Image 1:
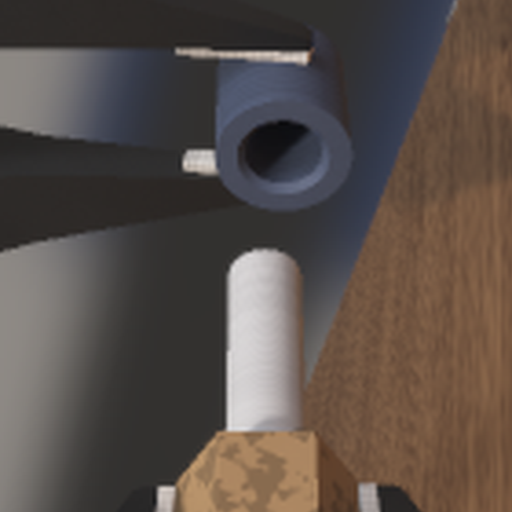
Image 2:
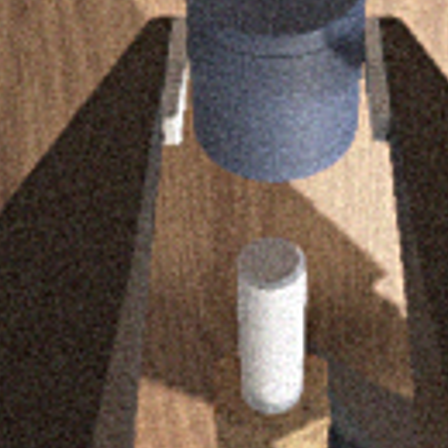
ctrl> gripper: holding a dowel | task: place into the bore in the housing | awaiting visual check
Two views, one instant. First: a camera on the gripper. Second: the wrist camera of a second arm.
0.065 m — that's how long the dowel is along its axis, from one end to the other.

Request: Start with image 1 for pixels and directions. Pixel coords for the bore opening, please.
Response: (283, 157)
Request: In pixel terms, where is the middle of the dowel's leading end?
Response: (264, 272)
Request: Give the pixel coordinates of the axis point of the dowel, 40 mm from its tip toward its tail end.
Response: (267, 488)
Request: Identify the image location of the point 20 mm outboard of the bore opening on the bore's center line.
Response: (286, 236)
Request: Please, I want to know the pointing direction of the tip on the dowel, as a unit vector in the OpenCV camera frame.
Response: [0.00, -0.74, 0.67]
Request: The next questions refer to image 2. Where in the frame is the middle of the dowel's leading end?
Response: (270, 259)
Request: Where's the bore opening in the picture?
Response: (275, 119)
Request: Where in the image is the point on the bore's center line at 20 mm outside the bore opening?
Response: (275, 212)
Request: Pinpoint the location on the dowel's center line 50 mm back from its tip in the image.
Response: (271, 418)
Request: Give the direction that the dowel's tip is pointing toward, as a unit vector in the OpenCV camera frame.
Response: [0.00, -0.80, -0.60]
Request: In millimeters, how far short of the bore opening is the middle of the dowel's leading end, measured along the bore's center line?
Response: 27.2 mm
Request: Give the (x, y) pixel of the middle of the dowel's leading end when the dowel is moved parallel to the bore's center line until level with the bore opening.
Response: (270, 137)
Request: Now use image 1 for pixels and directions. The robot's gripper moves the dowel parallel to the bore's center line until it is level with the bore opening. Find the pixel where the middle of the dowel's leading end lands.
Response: (263, 161)
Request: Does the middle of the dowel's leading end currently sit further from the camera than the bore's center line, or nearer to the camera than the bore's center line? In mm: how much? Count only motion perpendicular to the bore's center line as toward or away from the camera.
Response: further, 0.7 mm
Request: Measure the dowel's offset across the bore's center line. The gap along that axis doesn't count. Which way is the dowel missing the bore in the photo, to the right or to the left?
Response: It's missing it to the left.
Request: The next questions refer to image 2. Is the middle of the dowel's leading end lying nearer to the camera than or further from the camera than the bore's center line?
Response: nearer
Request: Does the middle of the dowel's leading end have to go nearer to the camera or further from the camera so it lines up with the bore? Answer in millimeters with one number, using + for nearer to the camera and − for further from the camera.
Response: -3.2
